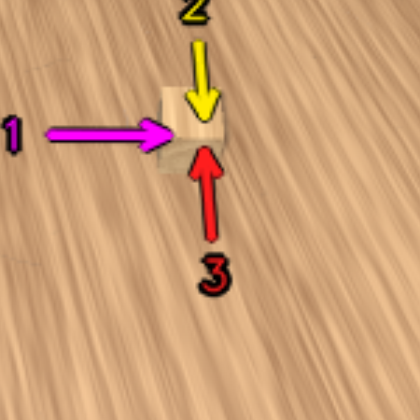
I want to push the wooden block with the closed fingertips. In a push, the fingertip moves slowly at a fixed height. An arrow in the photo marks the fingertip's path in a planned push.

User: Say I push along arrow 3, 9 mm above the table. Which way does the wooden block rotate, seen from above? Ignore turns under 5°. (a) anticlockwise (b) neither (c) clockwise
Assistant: a

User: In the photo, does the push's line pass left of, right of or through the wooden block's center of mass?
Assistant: Right of it

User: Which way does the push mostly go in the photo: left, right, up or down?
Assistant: up

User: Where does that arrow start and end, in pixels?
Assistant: From (211, 237) to (204, 152)
